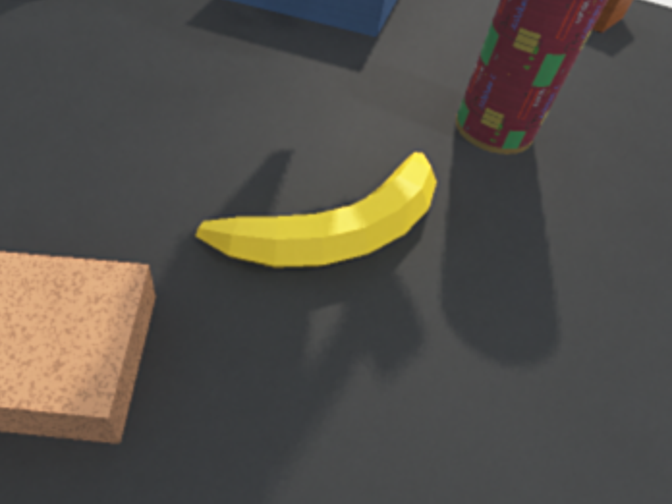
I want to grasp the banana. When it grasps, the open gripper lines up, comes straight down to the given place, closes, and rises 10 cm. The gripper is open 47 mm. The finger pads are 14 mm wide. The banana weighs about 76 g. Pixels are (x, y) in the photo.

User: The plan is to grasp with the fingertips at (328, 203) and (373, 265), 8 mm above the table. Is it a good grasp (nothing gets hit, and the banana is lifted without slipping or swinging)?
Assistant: Yes
